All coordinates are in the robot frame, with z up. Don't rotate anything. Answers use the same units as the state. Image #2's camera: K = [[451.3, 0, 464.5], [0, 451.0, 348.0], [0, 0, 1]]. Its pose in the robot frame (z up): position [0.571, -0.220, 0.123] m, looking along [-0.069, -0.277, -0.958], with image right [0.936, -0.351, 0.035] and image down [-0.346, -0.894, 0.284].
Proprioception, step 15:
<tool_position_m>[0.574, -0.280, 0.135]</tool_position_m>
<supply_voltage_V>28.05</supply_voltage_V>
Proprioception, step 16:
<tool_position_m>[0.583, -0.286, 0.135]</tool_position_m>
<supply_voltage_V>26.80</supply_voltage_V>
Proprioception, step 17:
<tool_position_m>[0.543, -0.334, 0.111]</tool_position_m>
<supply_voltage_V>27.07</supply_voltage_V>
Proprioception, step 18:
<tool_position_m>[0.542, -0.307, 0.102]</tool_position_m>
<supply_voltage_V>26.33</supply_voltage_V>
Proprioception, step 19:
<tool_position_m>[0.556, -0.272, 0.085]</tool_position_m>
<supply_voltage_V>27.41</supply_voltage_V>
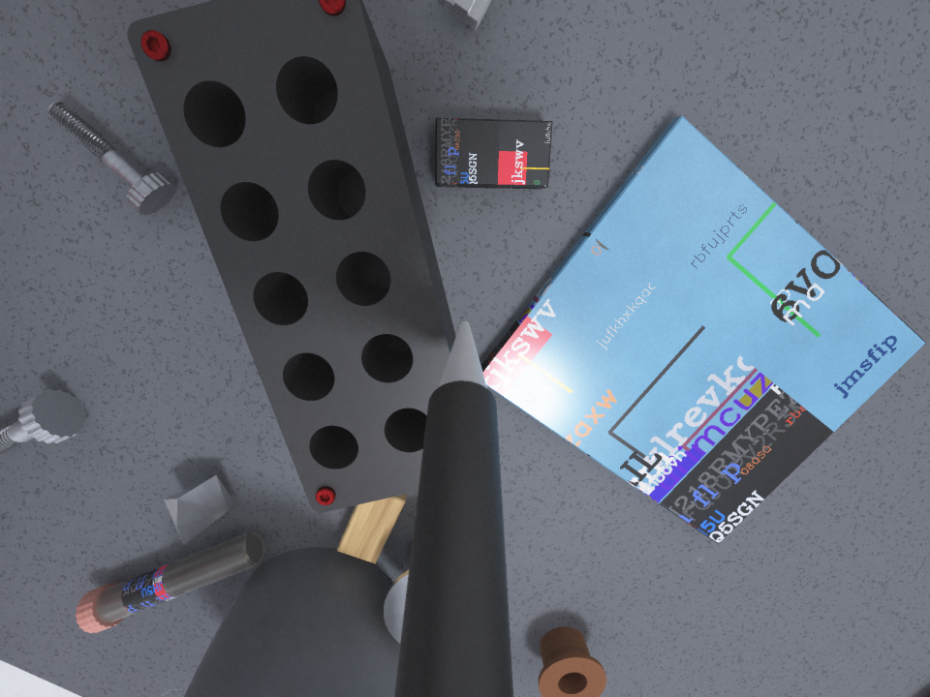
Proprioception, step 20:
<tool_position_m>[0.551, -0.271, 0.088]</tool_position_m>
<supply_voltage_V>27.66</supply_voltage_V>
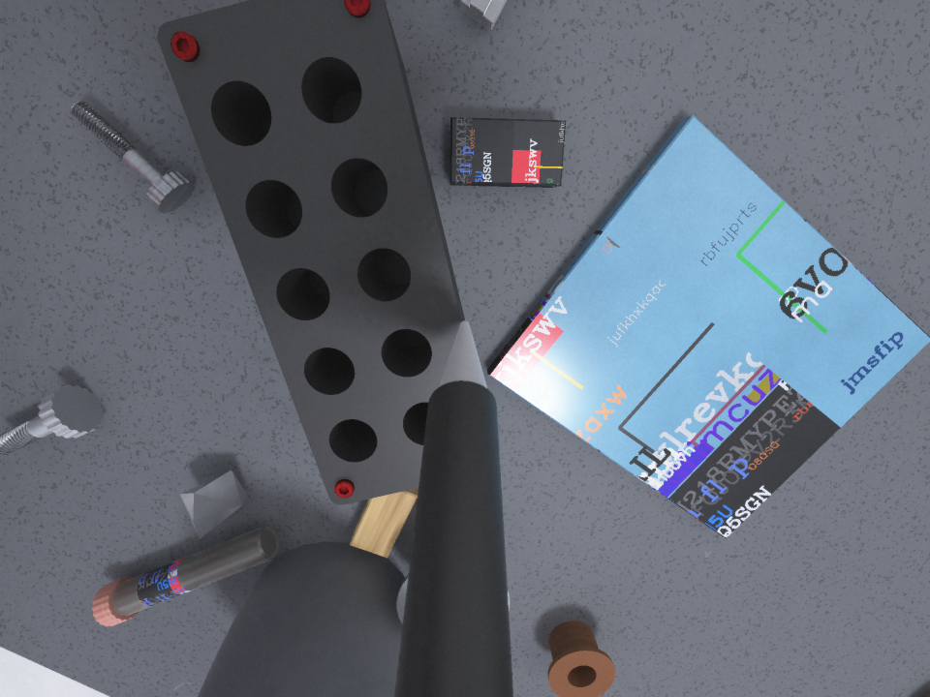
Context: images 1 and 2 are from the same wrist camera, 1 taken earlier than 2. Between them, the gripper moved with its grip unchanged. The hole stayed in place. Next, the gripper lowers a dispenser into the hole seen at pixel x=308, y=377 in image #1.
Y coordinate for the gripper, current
-0.271
